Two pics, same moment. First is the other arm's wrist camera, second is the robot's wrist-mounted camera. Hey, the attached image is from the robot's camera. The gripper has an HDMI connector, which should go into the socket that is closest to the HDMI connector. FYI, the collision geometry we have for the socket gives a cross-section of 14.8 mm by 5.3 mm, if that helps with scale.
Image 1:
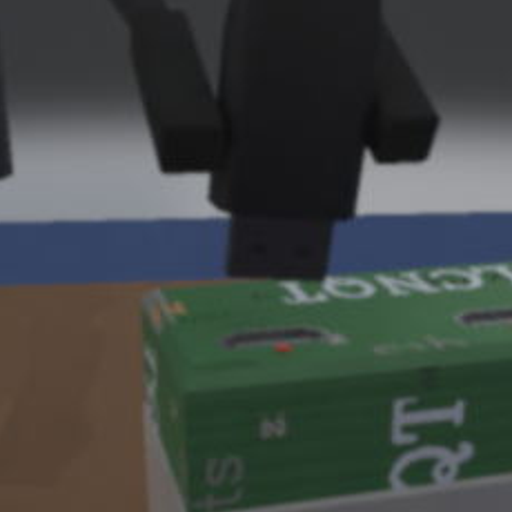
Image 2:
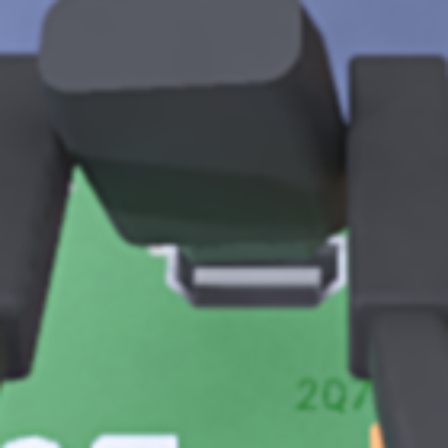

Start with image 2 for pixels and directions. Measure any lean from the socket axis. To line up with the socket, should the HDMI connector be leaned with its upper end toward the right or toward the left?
Its upper end should be leaned toward the right.

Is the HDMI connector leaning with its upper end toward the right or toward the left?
Its upper end is leaning toward the left.
